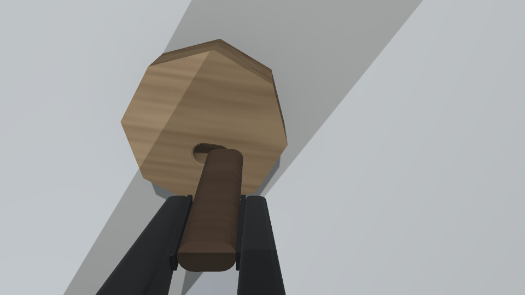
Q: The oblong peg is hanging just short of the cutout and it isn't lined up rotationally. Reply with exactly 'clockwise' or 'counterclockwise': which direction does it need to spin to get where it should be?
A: clockwise

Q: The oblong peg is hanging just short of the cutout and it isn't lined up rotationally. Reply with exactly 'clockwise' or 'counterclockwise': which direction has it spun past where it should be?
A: counterclockwise

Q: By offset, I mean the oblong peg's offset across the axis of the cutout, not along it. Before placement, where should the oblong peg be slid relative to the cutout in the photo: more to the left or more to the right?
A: It should be slid more to the left.

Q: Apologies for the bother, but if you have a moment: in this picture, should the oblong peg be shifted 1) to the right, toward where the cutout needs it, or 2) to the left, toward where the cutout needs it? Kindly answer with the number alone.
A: 2

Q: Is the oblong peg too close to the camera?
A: Yes.

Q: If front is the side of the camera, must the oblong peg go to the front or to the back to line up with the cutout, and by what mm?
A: To the back, 2.5 mm.

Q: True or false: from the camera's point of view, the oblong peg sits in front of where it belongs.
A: True

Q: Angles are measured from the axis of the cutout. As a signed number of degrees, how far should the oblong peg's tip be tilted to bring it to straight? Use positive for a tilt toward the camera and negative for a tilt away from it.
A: +5°
